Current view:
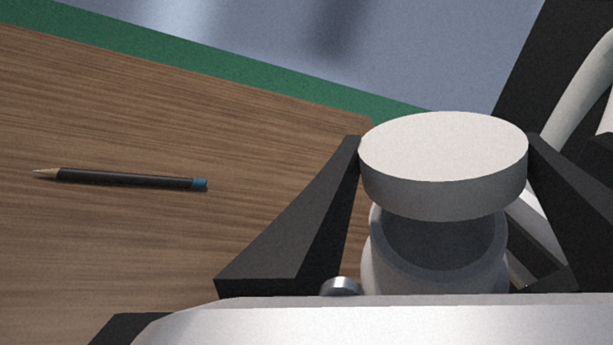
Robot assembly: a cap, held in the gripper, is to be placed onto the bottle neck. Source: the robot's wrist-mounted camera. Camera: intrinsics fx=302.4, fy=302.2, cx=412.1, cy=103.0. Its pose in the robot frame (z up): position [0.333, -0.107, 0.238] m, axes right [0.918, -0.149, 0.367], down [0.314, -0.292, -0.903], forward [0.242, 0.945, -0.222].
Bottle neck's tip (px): (437, 214)
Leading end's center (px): (442, 170)
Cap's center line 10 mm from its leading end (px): (440, 140)
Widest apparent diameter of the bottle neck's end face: 135 px
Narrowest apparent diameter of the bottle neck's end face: 113 px
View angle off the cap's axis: 61 degrees
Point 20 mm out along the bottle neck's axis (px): (440, 168)
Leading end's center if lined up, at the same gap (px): (439, 182)
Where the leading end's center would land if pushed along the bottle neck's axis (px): (439, 201)
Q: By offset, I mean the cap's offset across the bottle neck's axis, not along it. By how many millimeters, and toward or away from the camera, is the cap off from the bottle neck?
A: 5.5 mm away from the camera.
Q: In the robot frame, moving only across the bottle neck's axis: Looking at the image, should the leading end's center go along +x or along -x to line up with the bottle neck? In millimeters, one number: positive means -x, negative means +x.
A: 1.2
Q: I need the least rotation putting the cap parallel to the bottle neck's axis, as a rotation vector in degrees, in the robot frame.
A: [14, 2, 7]
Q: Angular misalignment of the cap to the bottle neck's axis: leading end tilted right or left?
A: Right
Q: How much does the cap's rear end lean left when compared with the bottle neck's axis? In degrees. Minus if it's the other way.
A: 6
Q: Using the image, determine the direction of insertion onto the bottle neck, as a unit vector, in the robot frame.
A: [0.39, 0.25, -0.89]
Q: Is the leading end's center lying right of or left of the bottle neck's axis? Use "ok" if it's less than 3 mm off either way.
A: ok
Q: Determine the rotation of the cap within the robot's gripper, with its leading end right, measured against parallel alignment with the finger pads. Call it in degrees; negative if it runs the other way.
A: 4
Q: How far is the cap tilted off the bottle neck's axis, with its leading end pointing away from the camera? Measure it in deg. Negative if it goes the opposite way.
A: -14
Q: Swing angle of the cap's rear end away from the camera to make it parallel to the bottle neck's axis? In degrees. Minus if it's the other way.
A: -14
